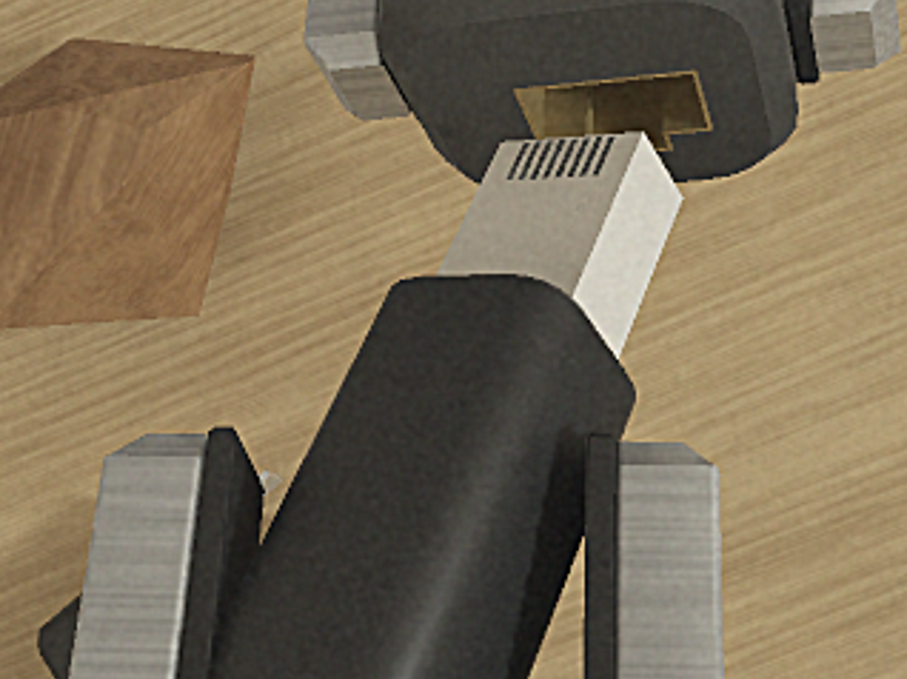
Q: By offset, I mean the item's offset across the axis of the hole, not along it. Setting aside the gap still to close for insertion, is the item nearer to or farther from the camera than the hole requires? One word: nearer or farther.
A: nearer

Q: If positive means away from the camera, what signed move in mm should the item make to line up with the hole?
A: +1 mm

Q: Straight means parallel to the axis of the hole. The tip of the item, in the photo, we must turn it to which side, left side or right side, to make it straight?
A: left

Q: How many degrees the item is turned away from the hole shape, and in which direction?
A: 17° counterclockwise

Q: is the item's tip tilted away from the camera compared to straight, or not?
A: yes

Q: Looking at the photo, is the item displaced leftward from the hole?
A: Yes
